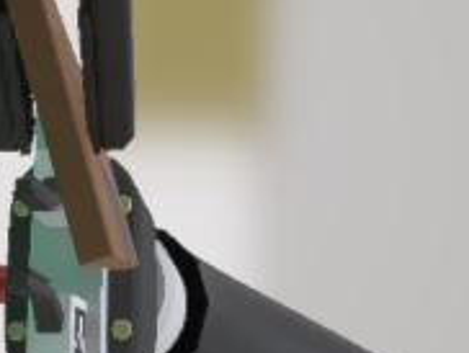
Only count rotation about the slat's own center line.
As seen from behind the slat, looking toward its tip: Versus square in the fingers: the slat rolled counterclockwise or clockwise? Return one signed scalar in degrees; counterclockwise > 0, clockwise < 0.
16
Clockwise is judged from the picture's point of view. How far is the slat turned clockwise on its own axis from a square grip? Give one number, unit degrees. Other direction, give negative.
-16
